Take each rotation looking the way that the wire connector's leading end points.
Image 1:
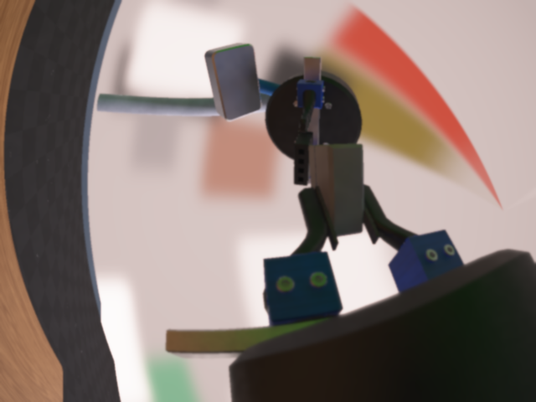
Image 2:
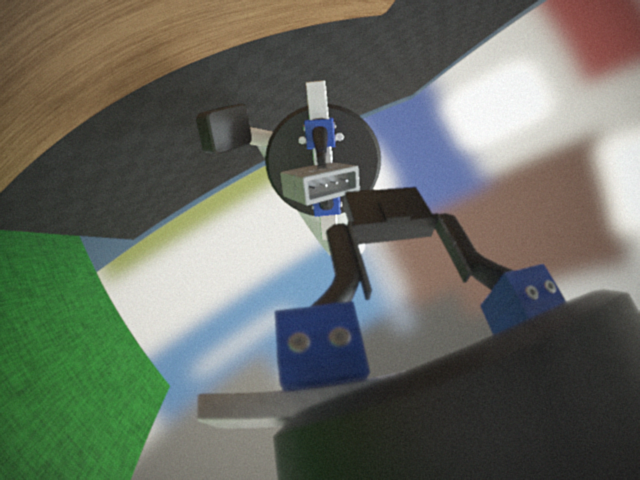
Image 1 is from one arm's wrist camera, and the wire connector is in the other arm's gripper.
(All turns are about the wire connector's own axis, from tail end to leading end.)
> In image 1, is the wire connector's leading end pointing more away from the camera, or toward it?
toward
